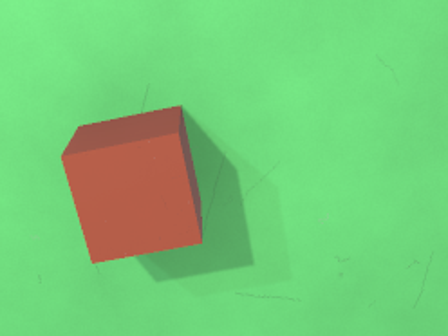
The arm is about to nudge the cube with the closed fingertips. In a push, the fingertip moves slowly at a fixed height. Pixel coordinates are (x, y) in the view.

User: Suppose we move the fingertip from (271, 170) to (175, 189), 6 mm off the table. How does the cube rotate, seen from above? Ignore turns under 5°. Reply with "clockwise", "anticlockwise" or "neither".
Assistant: clockwise
